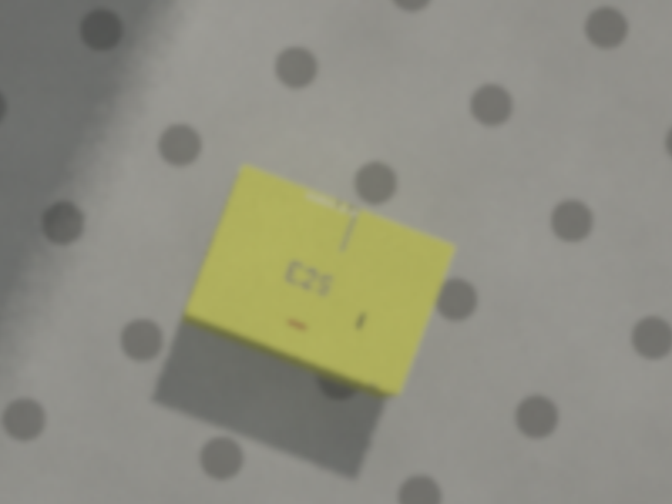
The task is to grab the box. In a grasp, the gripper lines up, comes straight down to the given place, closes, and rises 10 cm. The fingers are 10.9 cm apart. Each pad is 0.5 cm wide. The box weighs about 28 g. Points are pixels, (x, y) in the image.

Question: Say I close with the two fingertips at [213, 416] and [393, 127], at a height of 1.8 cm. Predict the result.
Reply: It's held firmly, and lifts cleanly.
